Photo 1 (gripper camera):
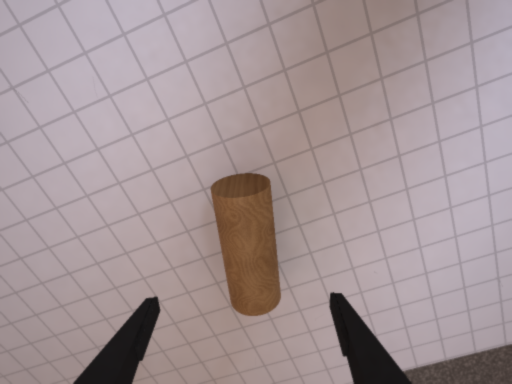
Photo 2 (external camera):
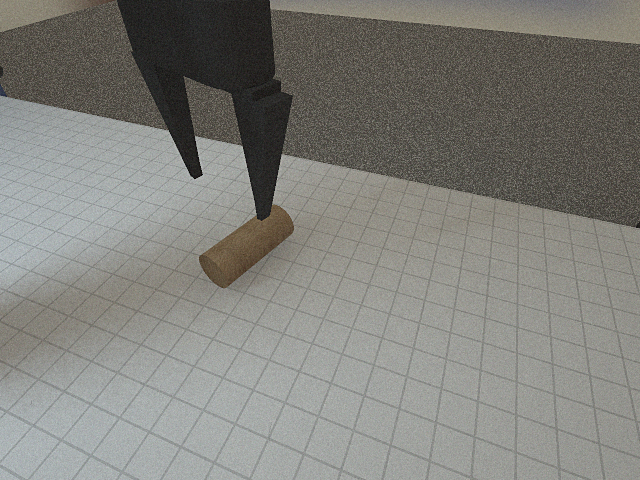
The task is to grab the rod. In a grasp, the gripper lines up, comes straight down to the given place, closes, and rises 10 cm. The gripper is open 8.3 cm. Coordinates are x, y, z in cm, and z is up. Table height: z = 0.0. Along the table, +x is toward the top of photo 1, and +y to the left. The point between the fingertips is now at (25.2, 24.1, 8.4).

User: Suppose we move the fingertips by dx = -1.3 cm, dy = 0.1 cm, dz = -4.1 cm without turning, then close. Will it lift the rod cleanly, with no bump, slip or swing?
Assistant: No

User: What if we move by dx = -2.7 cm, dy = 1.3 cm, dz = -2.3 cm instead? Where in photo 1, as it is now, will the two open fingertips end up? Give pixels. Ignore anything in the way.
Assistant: (152, 309) and (294, 305)

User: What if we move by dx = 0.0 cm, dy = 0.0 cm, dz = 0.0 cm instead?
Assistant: (159, 303) and (329, 298)
